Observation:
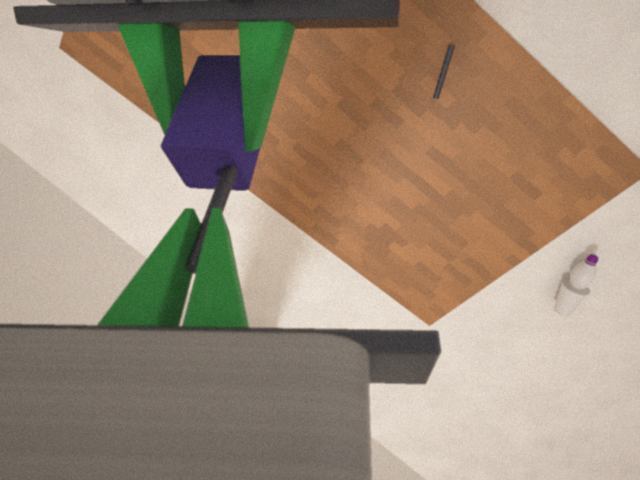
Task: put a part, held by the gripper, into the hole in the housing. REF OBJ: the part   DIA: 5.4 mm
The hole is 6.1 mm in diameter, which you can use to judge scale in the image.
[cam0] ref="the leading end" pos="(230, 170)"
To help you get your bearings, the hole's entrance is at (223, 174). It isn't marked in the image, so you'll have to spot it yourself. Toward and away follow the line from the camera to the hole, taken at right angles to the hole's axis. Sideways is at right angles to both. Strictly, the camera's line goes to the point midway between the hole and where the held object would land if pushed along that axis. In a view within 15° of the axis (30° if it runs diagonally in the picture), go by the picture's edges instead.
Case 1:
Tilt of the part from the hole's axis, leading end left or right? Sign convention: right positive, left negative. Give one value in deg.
3

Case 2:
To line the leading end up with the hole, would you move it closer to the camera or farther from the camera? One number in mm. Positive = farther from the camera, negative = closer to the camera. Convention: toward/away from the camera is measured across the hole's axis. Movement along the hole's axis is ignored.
5.6

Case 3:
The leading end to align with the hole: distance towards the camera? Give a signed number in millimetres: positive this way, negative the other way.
-5.6

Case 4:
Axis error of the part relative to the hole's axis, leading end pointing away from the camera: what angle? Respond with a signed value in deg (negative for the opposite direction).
7

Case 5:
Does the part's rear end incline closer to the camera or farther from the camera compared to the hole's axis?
Closer

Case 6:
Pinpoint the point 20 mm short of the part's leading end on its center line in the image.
(214, 211)

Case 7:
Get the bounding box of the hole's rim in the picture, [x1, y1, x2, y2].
[215, 169, 231, 179]

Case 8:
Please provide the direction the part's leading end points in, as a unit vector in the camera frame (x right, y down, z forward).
[0.14, -0.80, 0.59]

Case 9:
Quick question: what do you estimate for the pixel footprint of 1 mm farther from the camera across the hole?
1.5

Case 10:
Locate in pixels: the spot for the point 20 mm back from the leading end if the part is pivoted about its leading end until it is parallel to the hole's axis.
(216, 216)

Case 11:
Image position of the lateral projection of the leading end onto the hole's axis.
(222, 176)

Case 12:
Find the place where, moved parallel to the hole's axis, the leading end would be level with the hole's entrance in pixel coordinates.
(231, 167)
